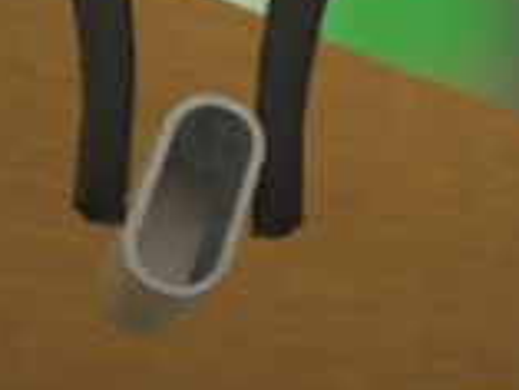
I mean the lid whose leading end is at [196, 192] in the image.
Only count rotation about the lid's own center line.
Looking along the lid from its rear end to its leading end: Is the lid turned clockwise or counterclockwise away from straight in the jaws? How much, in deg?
counterclockwise, 15.1 degrees

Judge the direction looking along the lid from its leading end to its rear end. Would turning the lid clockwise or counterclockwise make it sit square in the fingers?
counterclockwise

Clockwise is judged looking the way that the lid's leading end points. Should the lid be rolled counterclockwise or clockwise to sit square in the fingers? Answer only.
clockwise

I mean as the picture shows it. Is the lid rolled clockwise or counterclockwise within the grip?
clockwise
